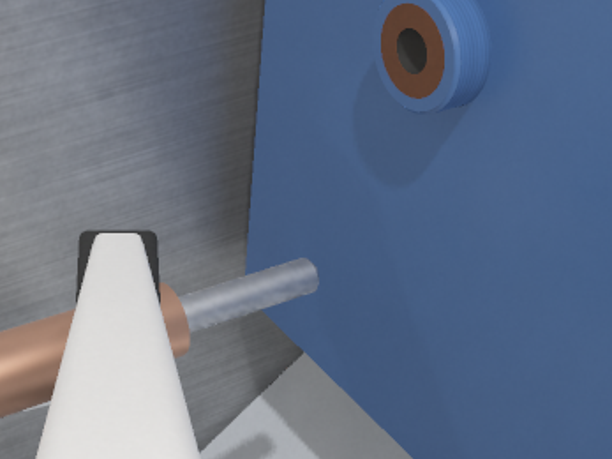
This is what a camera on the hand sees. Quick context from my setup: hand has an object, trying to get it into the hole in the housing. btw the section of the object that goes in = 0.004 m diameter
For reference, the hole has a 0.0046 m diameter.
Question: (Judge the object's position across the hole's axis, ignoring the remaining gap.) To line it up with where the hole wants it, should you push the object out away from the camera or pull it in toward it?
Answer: Pull in
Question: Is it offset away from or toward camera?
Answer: Away
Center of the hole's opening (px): (411,51)
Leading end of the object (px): (312,273)
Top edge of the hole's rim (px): (405,28)
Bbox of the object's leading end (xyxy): [304, 261, 319, 285]
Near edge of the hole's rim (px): (426,45)
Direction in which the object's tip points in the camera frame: [0.89, -0.25, 0.39]
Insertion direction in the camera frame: [0.89, -0.25, 0.39]
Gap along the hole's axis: 7 mm
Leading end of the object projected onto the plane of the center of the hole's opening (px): (360,257)
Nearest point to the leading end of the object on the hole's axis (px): (357,64)
